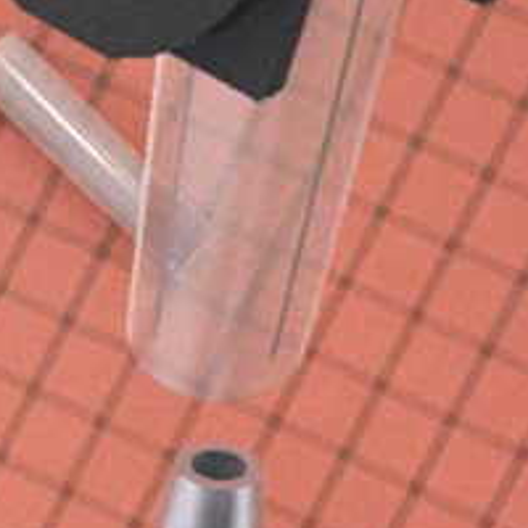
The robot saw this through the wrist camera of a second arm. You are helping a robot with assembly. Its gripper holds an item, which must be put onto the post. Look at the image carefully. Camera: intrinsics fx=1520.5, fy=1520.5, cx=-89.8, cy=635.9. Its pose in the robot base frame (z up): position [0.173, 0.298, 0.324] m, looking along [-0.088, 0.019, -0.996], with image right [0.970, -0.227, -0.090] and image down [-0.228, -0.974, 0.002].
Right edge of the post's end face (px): (263, 470)
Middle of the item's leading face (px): (216, 333)
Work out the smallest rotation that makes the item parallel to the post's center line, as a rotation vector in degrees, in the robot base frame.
[-21, 7, 0]
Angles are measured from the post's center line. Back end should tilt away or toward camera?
away
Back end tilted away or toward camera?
toward
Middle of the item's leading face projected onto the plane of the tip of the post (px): (199, 451)
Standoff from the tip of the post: 8.8 mm
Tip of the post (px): (218, 465)
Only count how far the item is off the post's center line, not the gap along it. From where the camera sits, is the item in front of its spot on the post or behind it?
behind
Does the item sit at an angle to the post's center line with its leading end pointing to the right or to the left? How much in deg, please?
Left, 2.1°
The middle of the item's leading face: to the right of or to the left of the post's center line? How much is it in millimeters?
Left, 1.4 mm
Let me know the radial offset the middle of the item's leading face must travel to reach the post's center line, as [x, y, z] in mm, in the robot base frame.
[0.9, -1.3, 1.2]
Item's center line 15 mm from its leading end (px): (251, 153)
